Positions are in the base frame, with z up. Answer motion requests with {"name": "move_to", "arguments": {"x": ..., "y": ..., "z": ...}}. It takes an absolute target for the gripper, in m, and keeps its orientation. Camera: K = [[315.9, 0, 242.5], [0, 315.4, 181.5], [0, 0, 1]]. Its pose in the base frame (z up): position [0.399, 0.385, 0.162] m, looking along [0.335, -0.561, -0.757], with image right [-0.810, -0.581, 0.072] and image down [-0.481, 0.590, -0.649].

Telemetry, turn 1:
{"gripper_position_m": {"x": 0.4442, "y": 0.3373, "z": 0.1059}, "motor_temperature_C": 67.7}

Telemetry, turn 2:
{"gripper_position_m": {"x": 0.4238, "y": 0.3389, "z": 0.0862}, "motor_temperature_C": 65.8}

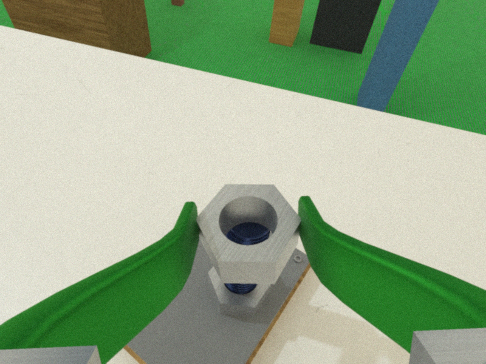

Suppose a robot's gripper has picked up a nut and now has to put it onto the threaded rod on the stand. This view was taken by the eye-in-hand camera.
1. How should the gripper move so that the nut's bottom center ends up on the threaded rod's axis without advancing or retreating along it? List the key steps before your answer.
Now at {"x": 0.4238, "y": 0.3389, "z": 0.0862}
Move by {"x": 0.0061, "y": -0.0092, "z": 0.0000}
x: 0.4238 + 0.0061 = 0.4299
y: 0.3389 - 0.0092 = 0.3297
z: 0.0862 + 0.0000 = 0.0862
Answer: {"name": "move_to", "arguments": {"x": 0.4299, "y": 0.3297, "z": 0.0862}}

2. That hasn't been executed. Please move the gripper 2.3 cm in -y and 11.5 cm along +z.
{"name": "move_to", "arguments": {"x": 0.4238, "y": 0.3159, "z": 0.2012}}

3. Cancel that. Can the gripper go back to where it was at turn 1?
{"name": "move_to", "arguments": {"x": 0.4442, "y": 0.3373, "z": 0.1059}}
